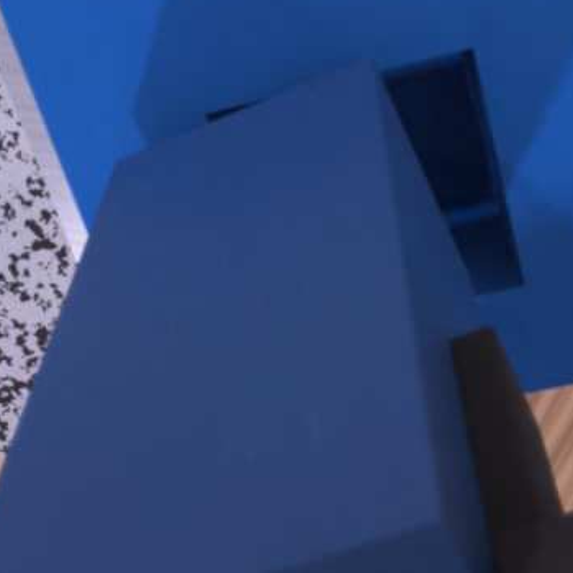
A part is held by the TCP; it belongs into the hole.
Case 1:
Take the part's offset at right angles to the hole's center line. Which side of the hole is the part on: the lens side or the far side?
the far side

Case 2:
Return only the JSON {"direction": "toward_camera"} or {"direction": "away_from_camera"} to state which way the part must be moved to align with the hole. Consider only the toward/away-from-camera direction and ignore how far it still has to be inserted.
{"direction": "toward_camera"}

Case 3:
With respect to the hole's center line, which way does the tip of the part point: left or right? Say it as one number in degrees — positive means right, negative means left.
-1

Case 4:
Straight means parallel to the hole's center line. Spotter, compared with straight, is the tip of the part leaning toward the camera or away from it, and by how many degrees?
Toward the camera, 4°

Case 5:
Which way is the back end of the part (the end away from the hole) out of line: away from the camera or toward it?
Away from the camera

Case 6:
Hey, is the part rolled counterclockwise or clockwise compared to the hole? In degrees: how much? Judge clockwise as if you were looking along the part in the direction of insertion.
Counterclockwise, 9°

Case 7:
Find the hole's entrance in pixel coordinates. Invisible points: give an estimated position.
x=369, y=202

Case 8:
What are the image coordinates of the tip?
x=298, y=221

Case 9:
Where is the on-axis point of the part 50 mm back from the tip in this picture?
x=292, y=544

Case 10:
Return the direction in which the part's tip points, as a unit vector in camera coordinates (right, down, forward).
[0.01, -0.44, 0.90]

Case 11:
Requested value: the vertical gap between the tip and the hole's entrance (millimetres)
3.7 mm

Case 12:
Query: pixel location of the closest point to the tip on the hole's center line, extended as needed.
x=370, y=215

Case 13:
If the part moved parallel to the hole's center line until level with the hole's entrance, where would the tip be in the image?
x=299, y=208

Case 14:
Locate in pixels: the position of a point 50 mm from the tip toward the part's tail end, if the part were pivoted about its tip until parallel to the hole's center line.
x=277, y=507

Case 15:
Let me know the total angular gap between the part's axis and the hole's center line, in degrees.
5°

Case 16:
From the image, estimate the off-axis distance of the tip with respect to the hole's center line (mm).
9.1 mm
